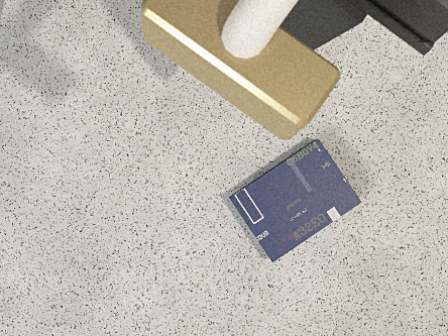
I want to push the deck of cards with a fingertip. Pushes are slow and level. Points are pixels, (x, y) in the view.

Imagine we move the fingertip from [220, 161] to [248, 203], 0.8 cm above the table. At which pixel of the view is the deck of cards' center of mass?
[293, 199]

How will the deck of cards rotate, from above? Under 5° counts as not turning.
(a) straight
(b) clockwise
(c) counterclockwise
c
